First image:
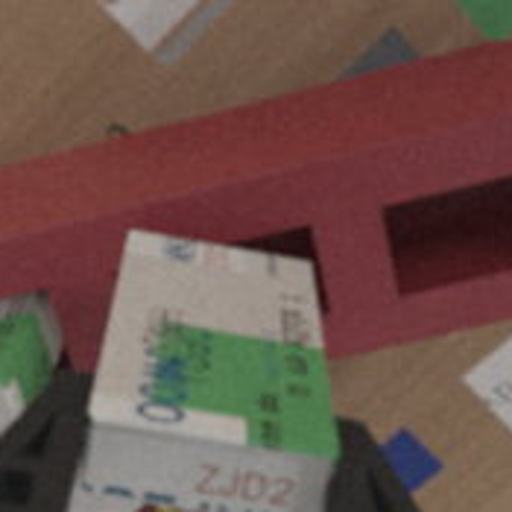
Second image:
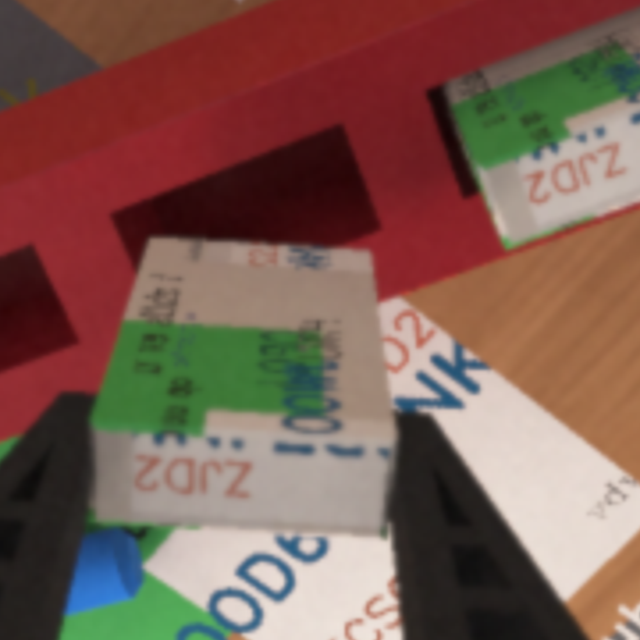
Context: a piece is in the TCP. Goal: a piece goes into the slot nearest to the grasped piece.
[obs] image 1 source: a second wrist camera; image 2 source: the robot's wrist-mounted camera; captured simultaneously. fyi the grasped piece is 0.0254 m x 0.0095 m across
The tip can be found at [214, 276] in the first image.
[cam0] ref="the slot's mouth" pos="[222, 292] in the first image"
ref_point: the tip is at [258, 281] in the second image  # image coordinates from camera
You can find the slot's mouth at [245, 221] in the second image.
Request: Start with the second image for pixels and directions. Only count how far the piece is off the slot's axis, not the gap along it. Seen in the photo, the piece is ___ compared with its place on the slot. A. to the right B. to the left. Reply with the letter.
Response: A
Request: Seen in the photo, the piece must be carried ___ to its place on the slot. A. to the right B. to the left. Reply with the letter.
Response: B
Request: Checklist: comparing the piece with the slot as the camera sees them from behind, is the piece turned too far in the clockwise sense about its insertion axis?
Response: Yes
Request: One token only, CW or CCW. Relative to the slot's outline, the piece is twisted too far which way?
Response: CW
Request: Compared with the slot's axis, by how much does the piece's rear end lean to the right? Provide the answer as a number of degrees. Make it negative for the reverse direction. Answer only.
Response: -0.9
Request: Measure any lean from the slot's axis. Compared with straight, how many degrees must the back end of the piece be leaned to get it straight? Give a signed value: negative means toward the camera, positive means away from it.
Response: +2.2°
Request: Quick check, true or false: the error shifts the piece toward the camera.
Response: False
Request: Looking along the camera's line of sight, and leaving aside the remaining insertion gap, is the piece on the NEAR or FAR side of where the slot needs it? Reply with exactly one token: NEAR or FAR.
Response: FAR
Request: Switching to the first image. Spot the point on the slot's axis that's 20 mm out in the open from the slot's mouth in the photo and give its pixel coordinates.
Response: [219, 342]
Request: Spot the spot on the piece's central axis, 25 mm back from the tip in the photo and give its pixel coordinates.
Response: [211, 349]
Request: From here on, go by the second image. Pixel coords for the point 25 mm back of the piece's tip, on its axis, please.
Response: [251, 355]
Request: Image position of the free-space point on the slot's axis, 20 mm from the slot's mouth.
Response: [242, 277]
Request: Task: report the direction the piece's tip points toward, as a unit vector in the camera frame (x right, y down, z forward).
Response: [0.03, -0.41, 0.91]
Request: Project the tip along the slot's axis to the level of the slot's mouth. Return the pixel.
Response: [258, 260]
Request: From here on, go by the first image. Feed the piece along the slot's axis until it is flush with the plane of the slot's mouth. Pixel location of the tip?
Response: [215, 259]
